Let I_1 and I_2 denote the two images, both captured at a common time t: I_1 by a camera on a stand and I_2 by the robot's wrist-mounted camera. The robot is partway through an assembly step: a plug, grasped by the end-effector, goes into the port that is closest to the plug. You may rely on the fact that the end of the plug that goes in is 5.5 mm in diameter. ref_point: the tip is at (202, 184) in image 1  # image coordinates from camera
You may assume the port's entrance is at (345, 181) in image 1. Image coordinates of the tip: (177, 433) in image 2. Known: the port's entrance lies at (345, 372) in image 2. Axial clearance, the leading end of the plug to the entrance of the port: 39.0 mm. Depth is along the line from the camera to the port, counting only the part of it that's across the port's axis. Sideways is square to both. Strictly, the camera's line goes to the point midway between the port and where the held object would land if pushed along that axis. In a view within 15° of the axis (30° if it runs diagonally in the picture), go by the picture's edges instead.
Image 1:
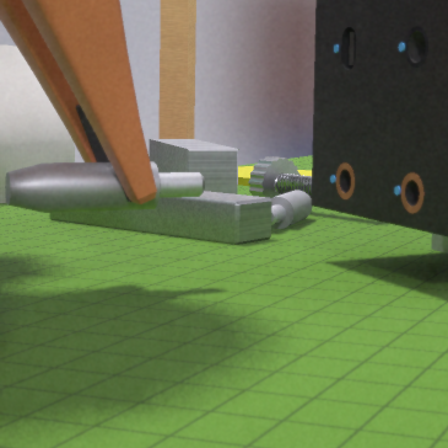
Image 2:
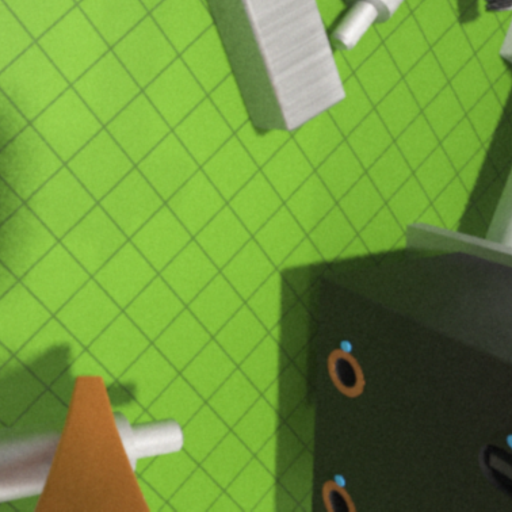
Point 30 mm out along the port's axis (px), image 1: (233, 184)
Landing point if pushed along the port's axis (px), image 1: (352, 180)
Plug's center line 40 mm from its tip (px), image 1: (11, 188)
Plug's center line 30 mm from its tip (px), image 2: (17, 461)
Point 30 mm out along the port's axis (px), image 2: (218, 404)
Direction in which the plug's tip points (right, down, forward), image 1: [0.86, -0.01, 0.52]
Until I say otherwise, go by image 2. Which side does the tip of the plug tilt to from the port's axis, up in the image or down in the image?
Down
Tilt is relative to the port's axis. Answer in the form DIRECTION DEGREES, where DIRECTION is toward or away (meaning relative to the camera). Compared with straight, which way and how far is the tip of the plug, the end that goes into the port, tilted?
away 3
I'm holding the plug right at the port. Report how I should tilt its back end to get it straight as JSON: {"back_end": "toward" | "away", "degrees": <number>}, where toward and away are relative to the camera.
{"back_end": "away", "degrees": 3}
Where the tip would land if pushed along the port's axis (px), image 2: (346, 389)
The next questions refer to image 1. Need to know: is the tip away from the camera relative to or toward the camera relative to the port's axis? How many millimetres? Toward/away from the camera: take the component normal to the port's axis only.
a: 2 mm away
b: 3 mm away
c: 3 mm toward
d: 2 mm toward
c
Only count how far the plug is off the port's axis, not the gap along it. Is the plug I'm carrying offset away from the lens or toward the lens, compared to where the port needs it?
It's offset toward the lens.
